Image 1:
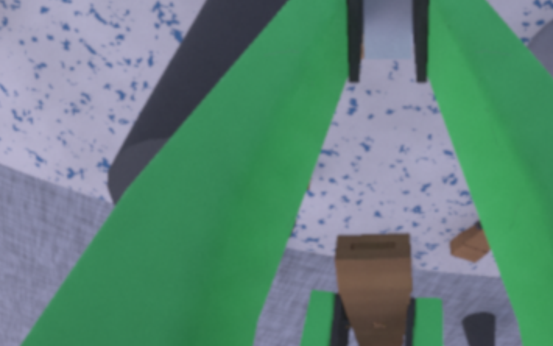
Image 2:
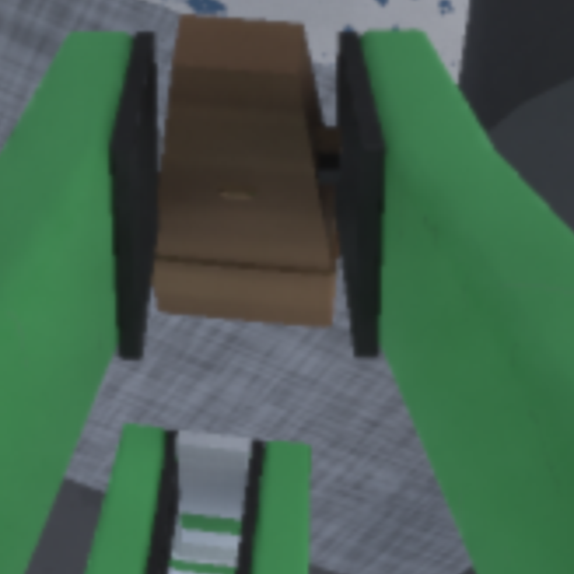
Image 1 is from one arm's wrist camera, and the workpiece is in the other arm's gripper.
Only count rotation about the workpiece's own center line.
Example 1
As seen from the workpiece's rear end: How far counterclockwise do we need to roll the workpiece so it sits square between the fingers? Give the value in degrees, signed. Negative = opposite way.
7
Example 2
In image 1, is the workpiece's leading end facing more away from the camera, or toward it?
Toward
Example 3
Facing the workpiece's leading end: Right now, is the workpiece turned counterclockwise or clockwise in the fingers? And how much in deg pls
7° counterclockwise
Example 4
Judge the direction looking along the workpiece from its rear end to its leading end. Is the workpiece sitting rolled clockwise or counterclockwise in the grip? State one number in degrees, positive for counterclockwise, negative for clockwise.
-7
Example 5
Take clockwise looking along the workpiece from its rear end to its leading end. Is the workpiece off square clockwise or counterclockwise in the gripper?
Clockwise
